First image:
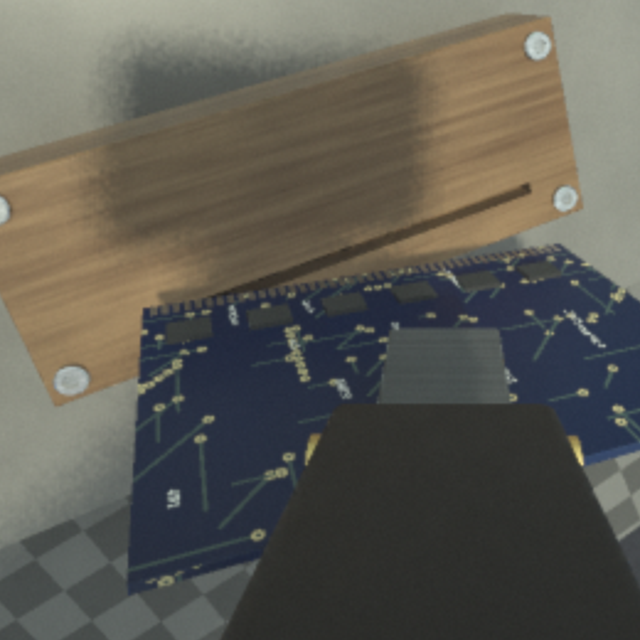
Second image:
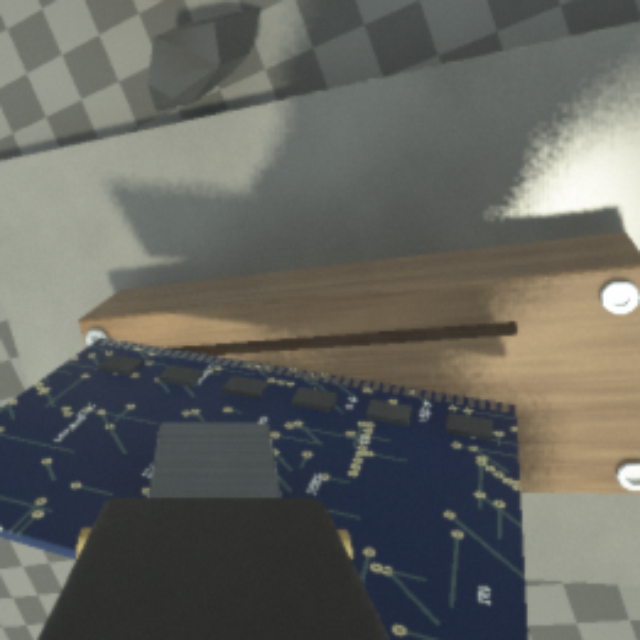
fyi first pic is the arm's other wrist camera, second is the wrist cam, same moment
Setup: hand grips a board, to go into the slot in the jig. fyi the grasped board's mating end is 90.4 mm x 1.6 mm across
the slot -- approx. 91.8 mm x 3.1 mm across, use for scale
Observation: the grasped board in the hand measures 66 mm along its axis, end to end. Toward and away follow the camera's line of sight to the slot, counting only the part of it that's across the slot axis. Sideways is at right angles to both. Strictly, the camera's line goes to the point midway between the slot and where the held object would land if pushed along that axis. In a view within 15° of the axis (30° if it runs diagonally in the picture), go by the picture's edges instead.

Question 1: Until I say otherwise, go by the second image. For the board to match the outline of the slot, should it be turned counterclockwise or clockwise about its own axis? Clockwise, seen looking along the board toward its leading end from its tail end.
counterclockwise

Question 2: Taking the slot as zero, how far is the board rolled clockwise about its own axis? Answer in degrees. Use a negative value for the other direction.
13

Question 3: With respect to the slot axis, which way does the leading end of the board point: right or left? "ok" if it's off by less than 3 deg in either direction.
ok

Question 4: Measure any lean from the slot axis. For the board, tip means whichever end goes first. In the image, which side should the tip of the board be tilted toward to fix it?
Left

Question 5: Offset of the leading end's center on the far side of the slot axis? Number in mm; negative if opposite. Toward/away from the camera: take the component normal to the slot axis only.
-0.2

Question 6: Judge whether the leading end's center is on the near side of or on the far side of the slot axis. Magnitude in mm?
0.2 mm to the near side

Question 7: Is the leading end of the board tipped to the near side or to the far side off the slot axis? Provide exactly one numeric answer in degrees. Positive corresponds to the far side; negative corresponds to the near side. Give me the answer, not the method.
1
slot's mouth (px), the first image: (356, 250)
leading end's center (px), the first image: (372, 275)
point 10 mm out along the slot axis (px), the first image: (366, 266)
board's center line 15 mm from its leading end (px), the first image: (393, 306)
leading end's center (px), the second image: (286, 370)
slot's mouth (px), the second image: (303, 343)
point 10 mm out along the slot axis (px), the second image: (292, 361)
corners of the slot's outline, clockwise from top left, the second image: (133, 350), (511, 321), (513, 335), (136, 360)
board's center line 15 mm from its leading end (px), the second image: (265, 401)
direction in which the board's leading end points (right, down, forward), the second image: [0.36, -0.27, 0.89]
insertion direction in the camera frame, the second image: [0.35, -0.31, 0.89]
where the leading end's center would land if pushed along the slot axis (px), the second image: (302, 342)
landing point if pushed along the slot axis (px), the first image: (356, 251)
